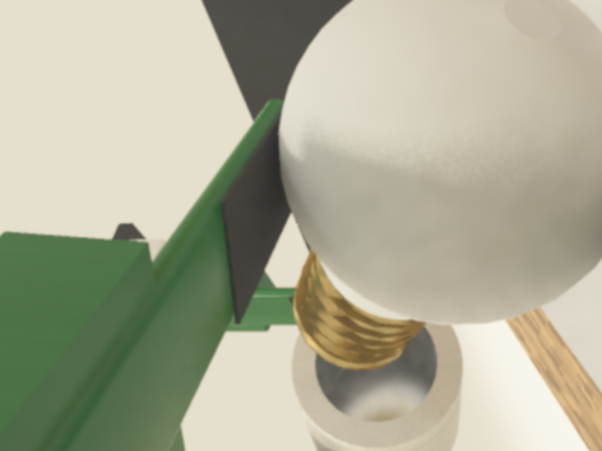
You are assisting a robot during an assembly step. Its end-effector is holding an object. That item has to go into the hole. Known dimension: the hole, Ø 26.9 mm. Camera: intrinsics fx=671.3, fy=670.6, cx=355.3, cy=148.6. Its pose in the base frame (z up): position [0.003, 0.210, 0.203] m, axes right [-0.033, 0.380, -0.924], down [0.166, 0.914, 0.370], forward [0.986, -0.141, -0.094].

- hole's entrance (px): [375, 359]
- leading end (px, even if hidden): [353, 309]
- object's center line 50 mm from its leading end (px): [439, 169]
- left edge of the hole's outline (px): [315, 370]
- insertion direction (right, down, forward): [0.09, 0.66, 0.74]
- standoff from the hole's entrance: 17.6 mm
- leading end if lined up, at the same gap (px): [370, 321]
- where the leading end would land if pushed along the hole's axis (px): [360, 348]
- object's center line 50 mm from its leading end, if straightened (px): [322, 145]

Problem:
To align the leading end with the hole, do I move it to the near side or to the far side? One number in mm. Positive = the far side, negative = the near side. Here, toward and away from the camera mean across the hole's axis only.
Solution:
-3.3

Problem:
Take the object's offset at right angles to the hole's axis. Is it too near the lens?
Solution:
No

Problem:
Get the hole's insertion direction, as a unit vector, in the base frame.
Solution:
[0.84, 0.54, 0.09]

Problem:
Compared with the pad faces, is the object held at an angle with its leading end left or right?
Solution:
left

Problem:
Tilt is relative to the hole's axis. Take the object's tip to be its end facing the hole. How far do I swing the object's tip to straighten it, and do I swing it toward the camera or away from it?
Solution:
7°, toward the camera

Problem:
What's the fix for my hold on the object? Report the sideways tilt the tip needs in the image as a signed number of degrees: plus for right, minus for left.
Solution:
19°

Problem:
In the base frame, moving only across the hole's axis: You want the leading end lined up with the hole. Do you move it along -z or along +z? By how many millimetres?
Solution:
-z, 2.2 mm

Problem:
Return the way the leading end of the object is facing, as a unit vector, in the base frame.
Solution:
[0.86, 0.34, 0.38]
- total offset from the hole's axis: 4.4 mm
